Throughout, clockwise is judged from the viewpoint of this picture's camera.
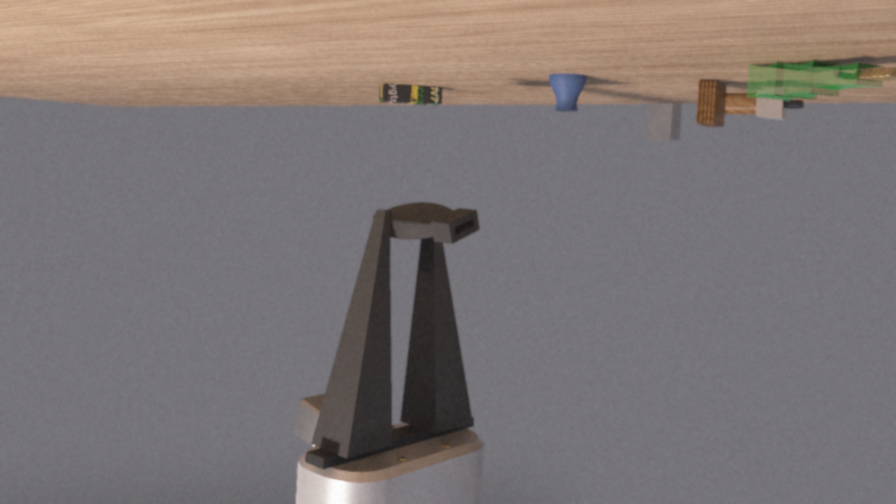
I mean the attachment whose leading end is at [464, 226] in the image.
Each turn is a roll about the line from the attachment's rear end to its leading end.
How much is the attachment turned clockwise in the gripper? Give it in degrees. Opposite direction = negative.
-17.6
